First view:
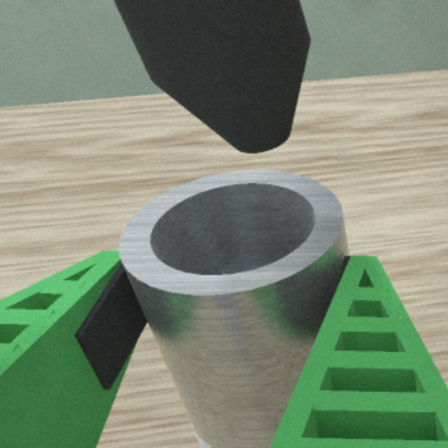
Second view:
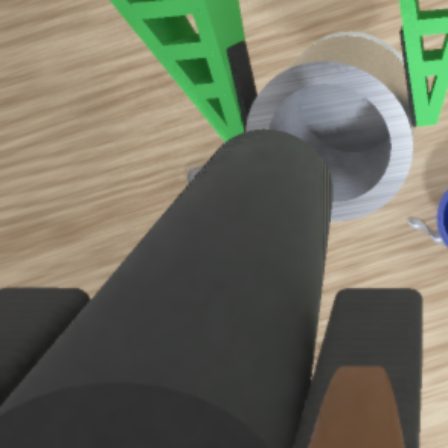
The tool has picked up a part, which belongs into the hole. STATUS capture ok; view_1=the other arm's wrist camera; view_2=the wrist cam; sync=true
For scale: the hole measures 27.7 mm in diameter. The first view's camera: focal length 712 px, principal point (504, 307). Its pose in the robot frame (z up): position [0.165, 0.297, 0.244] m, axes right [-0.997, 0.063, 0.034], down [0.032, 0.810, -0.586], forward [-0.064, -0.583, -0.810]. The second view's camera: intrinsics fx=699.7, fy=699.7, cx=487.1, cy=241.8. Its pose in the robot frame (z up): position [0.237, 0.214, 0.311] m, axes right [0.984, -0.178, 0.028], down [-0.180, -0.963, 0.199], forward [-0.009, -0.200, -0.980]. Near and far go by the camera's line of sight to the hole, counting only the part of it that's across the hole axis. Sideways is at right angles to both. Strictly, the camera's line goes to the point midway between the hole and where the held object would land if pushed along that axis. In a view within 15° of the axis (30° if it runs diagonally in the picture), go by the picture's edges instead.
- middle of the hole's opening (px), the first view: (234, 225)
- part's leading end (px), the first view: (262, 138)
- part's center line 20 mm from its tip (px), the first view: (215, 12)
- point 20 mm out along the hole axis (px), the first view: (204, 120)
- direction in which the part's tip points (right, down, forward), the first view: [0.09, 0.71, 0.70]
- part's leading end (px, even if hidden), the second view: (277, 172)
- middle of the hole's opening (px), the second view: (330, 145)
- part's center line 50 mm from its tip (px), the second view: (238, 262)
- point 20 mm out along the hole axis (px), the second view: (316, 172)
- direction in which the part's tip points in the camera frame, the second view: [-0.17, -0.34, 0.92]
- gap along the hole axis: 17.1 mm
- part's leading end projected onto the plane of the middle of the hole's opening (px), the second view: (293, 148)
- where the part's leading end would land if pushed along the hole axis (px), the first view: (282, 226)

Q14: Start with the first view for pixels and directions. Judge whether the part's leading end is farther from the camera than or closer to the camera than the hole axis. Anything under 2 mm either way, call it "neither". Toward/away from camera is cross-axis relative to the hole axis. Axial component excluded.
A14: closer

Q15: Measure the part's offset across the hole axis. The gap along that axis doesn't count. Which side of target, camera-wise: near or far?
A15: Near.

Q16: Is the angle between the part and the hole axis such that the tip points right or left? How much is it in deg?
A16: right, 7°

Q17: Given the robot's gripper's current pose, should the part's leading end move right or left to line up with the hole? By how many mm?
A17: left, 7.7 mm
